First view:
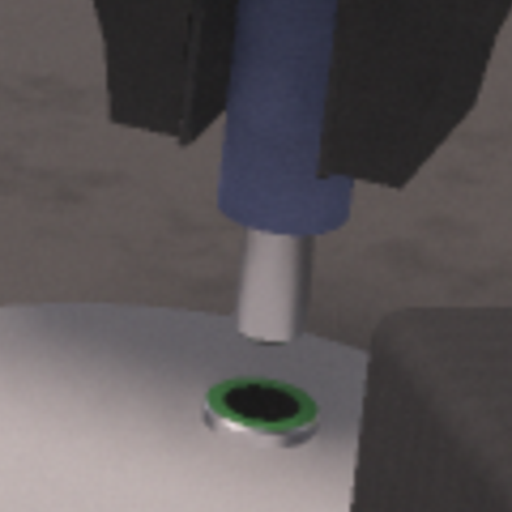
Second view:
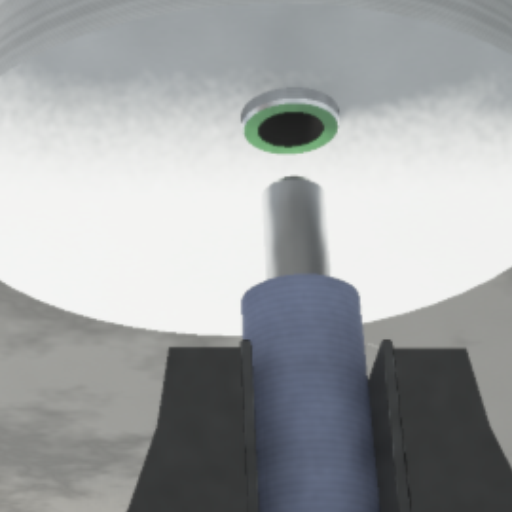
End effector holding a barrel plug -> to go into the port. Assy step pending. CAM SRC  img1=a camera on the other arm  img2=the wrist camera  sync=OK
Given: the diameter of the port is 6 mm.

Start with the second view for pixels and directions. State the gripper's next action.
It's lined up and straight, so slide it straight in.
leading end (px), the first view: [267, 334]
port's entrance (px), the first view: [261, 403]
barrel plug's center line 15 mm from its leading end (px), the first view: [288, 160]
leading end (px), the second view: [292, 186]
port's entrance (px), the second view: [290, 129]
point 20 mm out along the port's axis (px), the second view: [304, 333]
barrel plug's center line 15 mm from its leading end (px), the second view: [303, 345]
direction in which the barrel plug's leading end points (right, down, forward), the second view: [0.01, -0.85, 0.53]
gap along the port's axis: 6 mm
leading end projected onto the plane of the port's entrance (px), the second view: [288, 128]
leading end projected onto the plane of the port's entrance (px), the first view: [259, 402]

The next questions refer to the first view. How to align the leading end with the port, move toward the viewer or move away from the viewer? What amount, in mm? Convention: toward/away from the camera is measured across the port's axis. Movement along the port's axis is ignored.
0 mm
